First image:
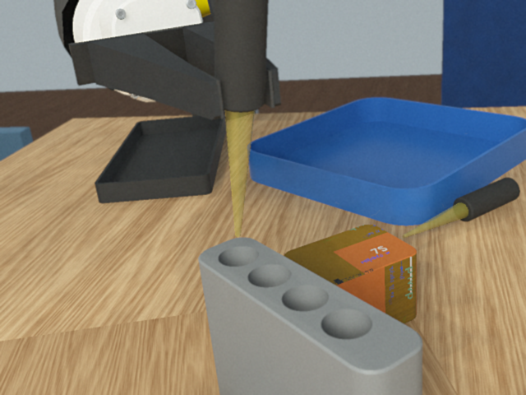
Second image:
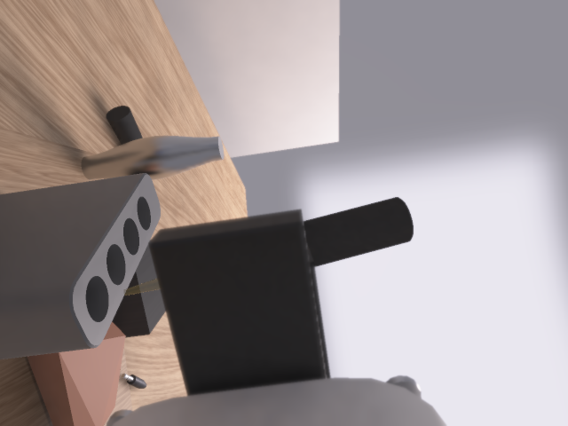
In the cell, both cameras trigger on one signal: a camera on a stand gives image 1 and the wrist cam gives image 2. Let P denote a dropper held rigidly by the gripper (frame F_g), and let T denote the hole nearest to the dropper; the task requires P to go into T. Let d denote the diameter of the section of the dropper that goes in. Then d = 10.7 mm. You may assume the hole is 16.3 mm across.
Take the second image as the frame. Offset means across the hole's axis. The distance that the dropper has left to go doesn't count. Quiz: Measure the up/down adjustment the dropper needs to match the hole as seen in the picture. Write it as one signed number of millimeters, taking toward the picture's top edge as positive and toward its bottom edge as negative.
-1 mm

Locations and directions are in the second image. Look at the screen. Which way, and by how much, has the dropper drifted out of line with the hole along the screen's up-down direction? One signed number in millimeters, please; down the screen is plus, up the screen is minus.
-1 mm

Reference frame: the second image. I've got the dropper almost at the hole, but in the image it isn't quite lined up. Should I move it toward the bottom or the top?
bottom

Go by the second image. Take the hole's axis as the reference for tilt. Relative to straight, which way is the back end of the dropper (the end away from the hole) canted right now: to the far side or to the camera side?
Far side

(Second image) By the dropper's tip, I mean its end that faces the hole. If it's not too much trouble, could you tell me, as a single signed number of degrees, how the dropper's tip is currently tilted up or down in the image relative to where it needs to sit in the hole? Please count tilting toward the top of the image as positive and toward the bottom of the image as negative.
-7°
